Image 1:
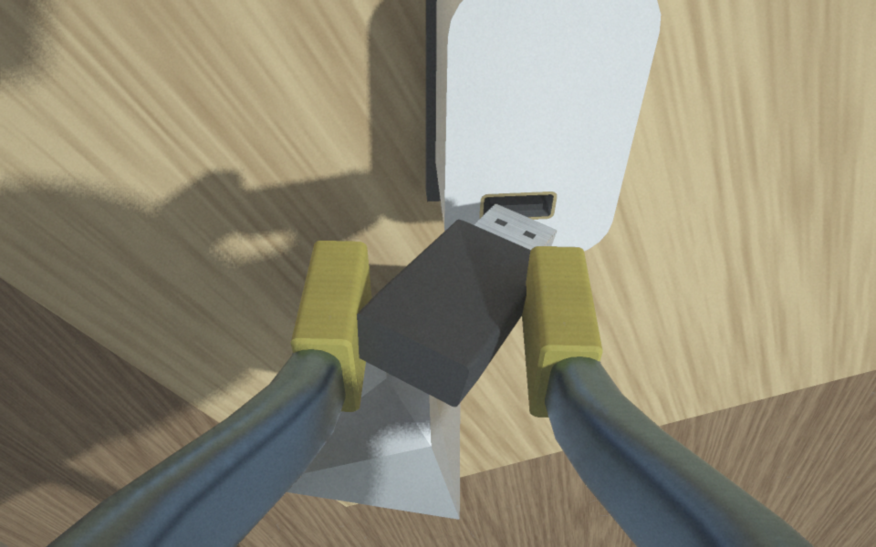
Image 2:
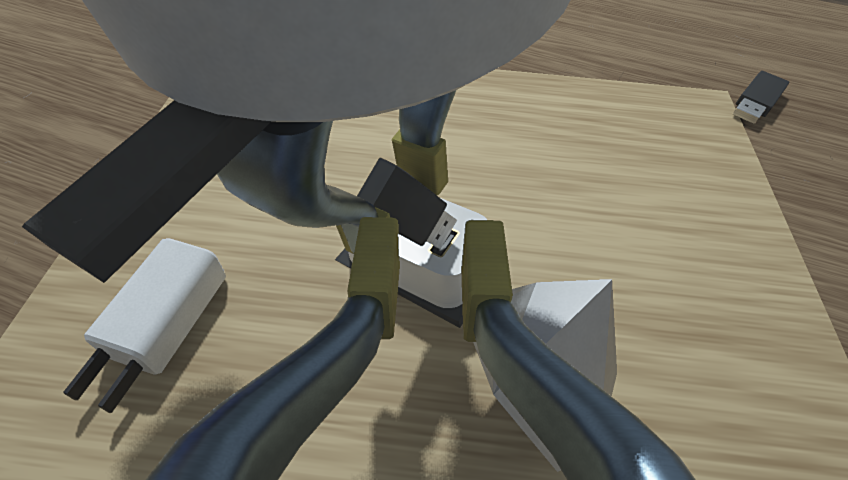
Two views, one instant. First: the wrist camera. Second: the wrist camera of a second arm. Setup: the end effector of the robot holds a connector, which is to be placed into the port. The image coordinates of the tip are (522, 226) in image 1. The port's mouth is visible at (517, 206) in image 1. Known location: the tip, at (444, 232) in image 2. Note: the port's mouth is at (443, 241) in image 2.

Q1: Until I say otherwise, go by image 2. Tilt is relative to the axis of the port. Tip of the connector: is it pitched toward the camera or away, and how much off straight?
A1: Away, 21°
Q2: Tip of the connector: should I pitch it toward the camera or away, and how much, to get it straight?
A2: Toward, 21°
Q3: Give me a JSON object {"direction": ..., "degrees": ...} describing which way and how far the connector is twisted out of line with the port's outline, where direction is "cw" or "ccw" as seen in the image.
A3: {"direction": "cw", "degrees": 10}
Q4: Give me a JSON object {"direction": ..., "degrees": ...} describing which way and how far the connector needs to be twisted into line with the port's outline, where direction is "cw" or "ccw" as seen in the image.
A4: {"direction": "ccw", "degrees": 10}
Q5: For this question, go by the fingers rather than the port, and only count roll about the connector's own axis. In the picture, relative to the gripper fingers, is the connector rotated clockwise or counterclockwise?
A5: It's rotated clockwise.
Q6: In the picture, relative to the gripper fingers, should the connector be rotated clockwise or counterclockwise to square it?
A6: It should be rotated counterclockwise.
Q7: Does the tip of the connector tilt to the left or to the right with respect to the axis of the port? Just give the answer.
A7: right
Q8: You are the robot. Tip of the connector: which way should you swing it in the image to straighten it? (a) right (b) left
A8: b
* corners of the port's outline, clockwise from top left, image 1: (484, 196), (554, 193), (550, 216), (482, 219)
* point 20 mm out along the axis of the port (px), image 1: (538, 284)
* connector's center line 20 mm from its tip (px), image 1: (479, 276)
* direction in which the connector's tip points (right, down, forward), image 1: [0.43, -0.44, 0.79]
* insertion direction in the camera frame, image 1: [-0.08, -0.70, 0.71]
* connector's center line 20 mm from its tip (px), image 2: (416, 213)
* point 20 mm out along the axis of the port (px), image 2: (443, 203)
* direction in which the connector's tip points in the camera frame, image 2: [0.49, 0.28, 0.83]
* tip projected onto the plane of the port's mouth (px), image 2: (444, 241)
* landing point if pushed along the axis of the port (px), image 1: (517, 207)
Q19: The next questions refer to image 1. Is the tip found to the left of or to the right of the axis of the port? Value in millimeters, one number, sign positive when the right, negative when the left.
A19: 0
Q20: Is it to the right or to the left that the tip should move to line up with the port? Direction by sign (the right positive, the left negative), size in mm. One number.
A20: 0
